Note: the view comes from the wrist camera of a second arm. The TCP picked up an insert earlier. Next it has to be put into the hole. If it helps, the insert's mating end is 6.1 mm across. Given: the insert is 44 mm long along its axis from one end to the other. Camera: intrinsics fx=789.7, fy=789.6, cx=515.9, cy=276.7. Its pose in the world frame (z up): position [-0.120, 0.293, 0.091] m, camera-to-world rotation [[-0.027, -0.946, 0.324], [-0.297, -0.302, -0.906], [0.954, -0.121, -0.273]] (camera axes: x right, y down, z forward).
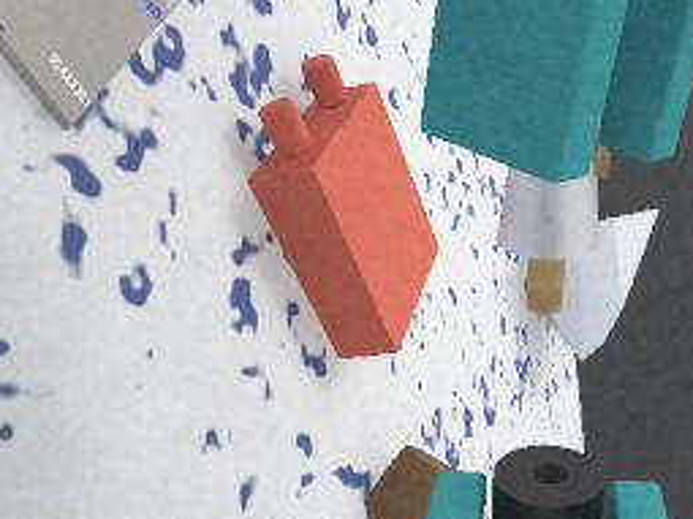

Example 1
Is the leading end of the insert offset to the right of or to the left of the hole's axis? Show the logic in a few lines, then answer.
Leading end at (544, 307), hole at (549, 473)
Gap along the axis ≈ 29.0 mm
Pushed straight in, it lands at (536, 464)
Its miss has a component of 13.0 px left
Scale that way ≈ 5.86 px/mm
Offset = 13.0 / 5.86 = 2.2 mm
So: left
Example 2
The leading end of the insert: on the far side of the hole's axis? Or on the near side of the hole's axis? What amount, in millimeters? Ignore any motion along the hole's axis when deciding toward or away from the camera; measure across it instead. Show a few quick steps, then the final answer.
Leading end at (544, 307), hole at (549, 473)
Gap along the axis ≈ 29.0 mm
Pushed straight in, it lands at (536, 464)
Its miss has a component of 8.1 px to the far side
Scale that way ≈ 3.17 px/mm
Offset = 8.1 / 3.17 = 2.6 mm
So: far side, 2.6 mm
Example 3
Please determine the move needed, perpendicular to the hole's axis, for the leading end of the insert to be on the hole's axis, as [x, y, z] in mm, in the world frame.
[-1.7, 1.4, 2.5]
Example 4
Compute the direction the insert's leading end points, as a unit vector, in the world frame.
[-0.75, -0.61, -0.25]
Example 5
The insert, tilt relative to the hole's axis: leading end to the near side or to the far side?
far side
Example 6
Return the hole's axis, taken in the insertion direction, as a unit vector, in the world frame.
[-0.80, -0.56, -0.23]
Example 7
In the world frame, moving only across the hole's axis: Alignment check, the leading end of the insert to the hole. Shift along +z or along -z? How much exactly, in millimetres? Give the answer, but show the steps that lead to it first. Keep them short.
Move right ≈ 2.2 mm, along [-0.09, -0.27, 0.96]
Move to the far side ≈ -2.5 mm, along [0.60, -0.78, -0.17]
z: 2.2 × 0.96 + -2.5 × -0.17 = 2.5 mm
So: +z, 2.5 mm
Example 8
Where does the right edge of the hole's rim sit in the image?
(567, 475)
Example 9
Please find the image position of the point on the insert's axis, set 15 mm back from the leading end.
(549, 218)
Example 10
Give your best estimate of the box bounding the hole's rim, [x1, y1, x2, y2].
[530, 463, 567, 484]
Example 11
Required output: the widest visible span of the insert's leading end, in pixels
38 px
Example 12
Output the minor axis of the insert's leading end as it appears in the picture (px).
15 px
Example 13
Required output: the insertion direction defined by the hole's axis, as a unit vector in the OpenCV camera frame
[-0.03, 0.95, 0.31]
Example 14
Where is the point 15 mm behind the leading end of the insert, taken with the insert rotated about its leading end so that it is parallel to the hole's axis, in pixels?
(548, 216)
